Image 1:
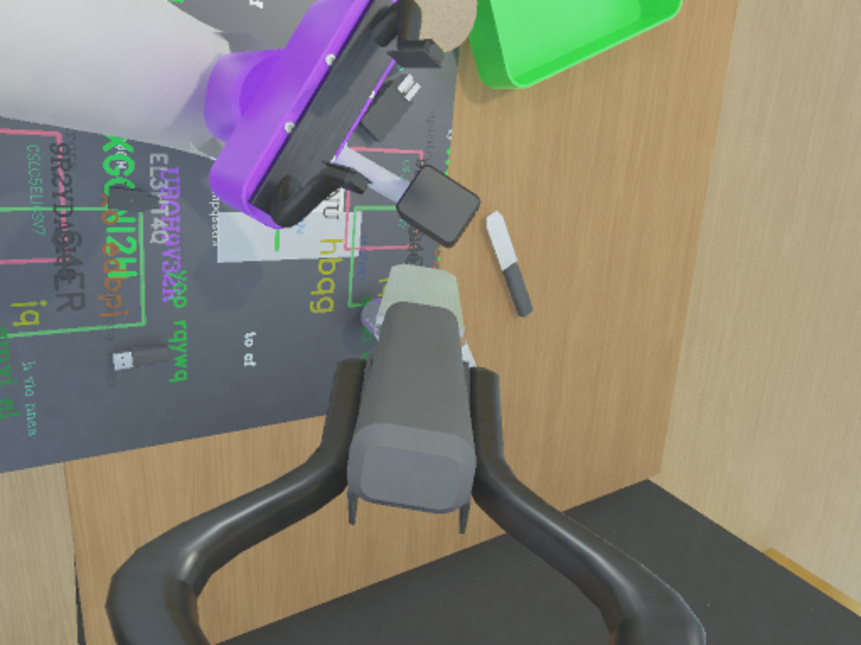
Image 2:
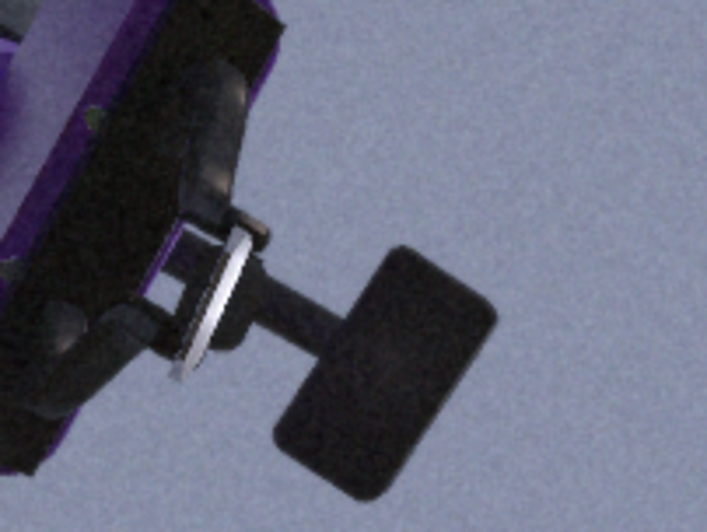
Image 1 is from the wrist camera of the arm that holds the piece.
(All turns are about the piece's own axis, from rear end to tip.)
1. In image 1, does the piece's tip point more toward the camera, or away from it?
Away
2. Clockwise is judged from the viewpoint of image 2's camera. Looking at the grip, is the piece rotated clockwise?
No
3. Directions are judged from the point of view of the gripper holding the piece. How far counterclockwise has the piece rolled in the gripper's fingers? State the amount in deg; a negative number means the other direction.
-5
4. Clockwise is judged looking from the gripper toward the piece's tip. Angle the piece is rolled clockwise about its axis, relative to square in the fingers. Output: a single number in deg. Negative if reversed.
5
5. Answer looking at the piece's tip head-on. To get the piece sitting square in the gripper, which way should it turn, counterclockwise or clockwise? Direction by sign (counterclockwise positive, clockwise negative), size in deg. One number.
-5
